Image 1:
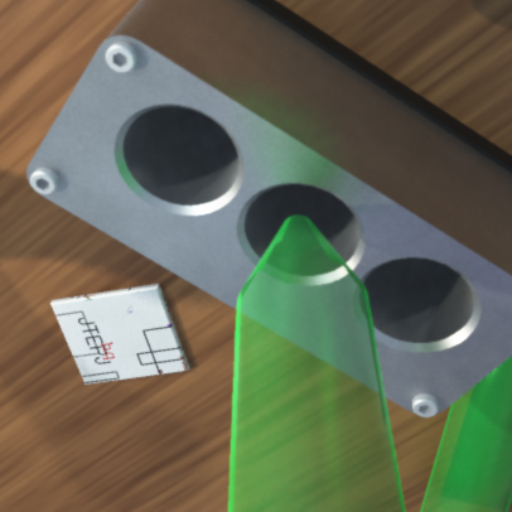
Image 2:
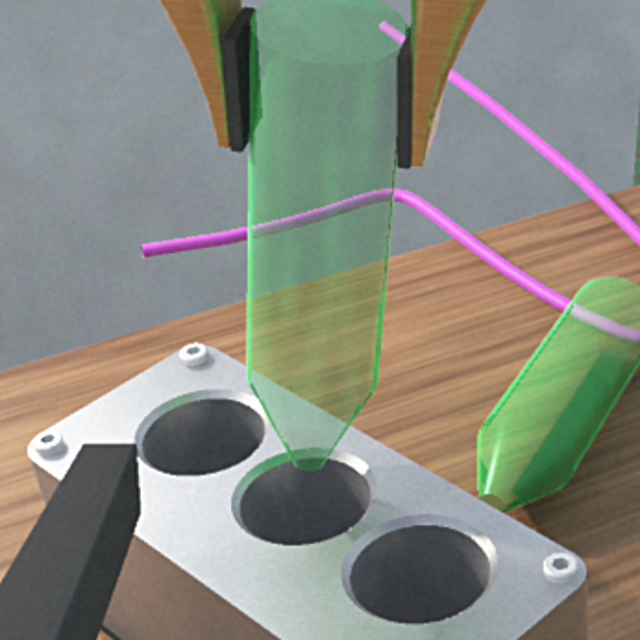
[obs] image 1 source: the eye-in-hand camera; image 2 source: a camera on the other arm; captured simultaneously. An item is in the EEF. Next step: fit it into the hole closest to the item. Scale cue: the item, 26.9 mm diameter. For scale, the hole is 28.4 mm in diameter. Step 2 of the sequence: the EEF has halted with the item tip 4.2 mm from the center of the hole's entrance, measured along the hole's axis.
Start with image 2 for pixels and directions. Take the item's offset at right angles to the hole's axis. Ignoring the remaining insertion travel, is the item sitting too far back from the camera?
Yes.
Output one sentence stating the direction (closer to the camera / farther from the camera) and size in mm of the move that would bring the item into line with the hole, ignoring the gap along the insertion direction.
Move it 6.1 mm closer to the camera.
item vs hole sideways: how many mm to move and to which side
2.2 mm, left
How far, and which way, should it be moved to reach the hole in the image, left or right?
2.2 mm left
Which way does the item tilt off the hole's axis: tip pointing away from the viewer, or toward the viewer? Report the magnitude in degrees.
4° away
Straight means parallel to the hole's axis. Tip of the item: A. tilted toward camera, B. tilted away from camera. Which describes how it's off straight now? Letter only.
B
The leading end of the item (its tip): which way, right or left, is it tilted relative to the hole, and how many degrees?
Left, 9°
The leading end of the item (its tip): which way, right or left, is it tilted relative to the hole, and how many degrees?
Left, 9°
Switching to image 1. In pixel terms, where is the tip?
(297, 226)
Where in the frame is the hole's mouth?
(300, 236)
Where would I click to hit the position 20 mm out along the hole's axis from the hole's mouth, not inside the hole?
(288, 298)
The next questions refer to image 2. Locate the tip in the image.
(308, 460)
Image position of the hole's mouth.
(304, 494)
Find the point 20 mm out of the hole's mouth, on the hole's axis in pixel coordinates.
(290, 421)
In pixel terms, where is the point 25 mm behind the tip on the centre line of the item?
(312, 370)
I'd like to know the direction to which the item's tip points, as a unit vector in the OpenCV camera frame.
[-0.07, 0.74, 0.67]
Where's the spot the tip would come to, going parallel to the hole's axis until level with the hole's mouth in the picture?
(310, 475)
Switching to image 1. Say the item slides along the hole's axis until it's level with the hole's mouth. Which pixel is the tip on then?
(300, 214)
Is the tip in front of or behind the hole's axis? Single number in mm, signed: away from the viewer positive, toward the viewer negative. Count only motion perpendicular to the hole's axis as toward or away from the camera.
-6.4
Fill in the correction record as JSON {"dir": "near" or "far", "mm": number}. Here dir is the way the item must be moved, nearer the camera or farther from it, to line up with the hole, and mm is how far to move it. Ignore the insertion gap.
{"dir": "far", "mm": 6.4}
